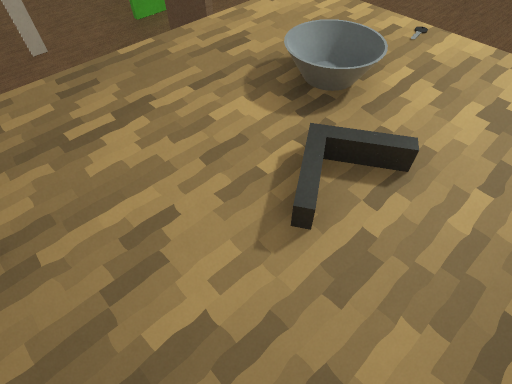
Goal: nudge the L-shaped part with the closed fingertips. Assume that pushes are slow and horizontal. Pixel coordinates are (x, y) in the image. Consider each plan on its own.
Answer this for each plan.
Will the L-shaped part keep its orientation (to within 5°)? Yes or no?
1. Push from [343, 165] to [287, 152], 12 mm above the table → Yes
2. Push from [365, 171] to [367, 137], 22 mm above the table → No
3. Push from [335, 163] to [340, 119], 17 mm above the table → Yes
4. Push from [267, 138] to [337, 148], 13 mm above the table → No
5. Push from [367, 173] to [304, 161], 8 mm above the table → Yes
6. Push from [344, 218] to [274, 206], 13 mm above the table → No
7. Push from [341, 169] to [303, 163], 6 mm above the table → Yes
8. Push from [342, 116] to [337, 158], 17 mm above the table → Yes
